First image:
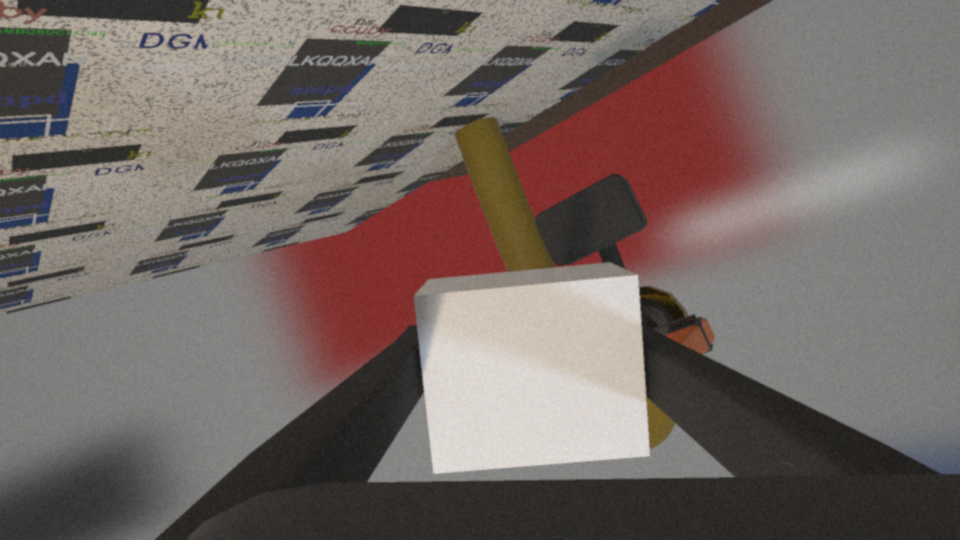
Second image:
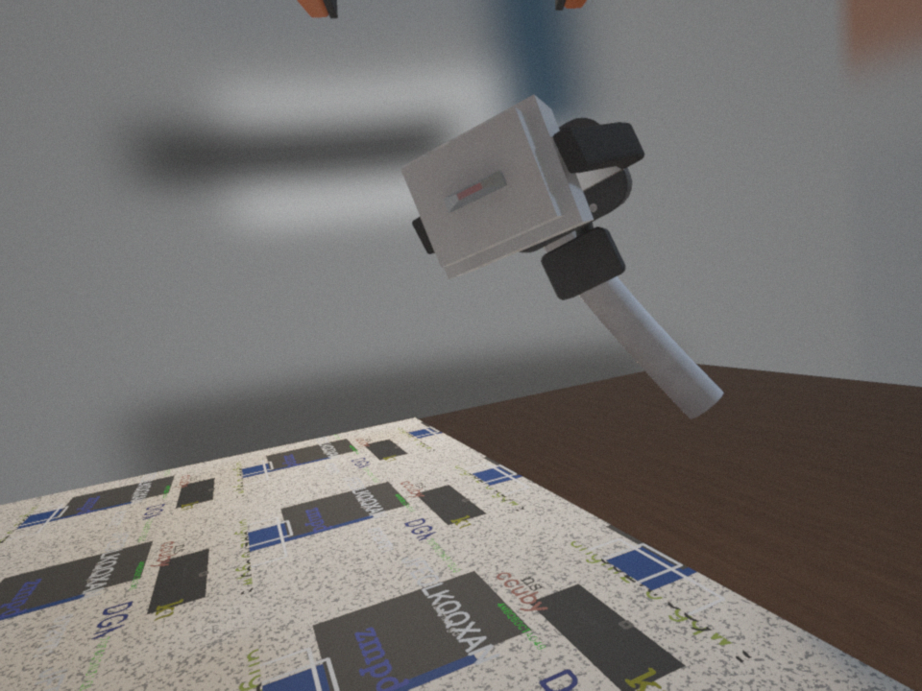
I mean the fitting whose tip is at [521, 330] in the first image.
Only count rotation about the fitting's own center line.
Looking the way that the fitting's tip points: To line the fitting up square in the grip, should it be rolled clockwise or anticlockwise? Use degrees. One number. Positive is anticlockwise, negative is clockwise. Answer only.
-5
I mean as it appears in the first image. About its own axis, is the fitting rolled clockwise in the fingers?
no
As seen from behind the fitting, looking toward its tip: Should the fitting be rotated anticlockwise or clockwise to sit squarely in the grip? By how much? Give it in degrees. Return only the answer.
5° clockwise
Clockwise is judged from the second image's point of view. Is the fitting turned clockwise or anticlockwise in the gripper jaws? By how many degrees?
5° clockwise
